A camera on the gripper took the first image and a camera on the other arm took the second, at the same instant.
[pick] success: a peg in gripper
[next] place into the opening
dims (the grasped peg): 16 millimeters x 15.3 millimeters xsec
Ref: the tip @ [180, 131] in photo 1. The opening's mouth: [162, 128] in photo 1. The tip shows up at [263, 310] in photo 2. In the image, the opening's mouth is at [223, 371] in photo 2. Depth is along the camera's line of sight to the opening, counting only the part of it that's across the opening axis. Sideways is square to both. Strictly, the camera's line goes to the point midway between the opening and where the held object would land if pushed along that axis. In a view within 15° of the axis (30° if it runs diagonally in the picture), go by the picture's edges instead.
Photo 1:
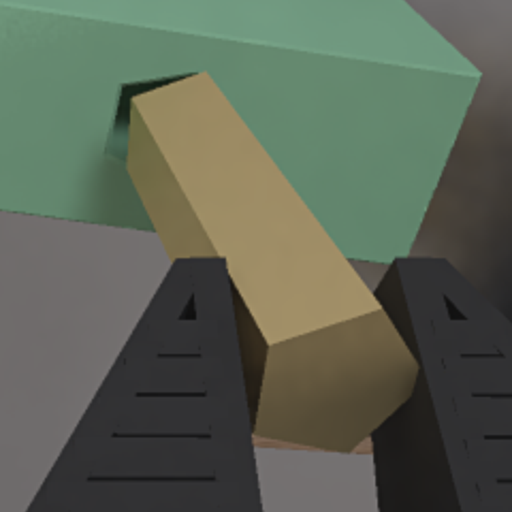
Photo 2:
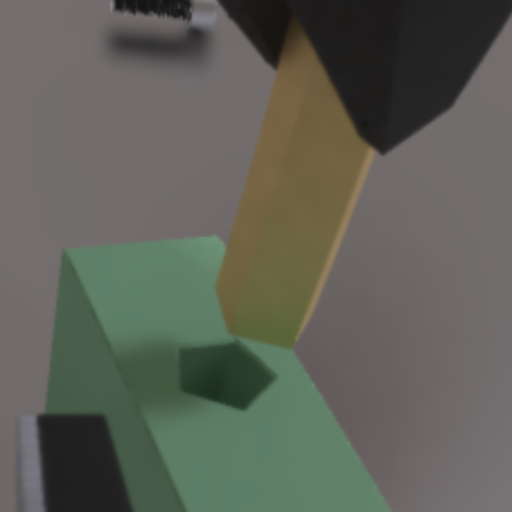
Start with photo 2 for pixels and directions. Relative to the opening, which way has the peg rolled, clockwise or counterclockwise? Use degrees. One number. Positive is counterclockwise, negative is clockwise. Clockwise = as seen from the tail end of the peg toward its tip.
9

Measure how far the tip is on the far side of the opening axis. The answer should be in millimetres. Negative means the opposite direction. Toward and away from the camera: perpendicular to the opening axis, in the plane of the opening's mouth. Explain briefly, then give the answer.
Photo 2: tip at [263, 310], opening at [223, 371]
Photo 1: tip at [180, 131], opening at [162, 128]
Let g be the gap along the axis, d the offset away from photo 2's camera, and s the offset to the right in photo 2
s ≈ 3.6 mm
In photo 2 it looks 10.5 mm out along the axis: 0.76 g + 0.65 d - 0.01 s = 10.5
In photo 1 it looks 1.1 mm out along the axis: 0.39 g - 0.81 d - 0.44 s = 1.1
Solving: g = 11.8 mm, d = 2.4 mm
=> 2.4

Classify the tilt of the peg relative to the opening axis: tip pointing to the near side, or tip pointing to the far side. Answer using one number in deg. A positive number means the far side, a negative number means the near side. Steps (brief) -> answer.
Tip at [263, 310]
30 mm back along its center line: [316, 155]
If it were straight, that would be at [305, 140]
The difference has a component of 10.3 px to the near side
At about 3.35 px/mm, that's 10.3 / 3.35 = 3.1 mm
Its tail end leans asin(3.1 / 30) = 6° that way, so its tip points to the far side
=> 6

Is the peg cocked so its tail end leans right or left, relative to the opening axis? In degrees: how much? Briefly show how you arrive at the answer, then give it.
Tip at [263, 310]
30 mm back along its center line: [316, 155]
If it were straight, that would be at [305, 140]
The difference has a component of 13.6 px right
At about 7.33 px/mm, that's 13.6 / 7.33 = 1.9 mm
Its tail end leans asin(1.9 / 30) = 4° that way, so its tip points left
=> 4° right
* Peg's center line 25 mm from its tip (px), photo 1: [234, 219]
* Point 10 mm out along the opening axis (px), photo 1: [170, 156]
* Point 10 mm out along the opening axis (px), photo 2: [235, 322]
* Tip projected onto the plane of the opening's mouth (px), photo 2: [247, 367]
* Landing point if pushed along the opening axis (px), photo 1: [169, 99]
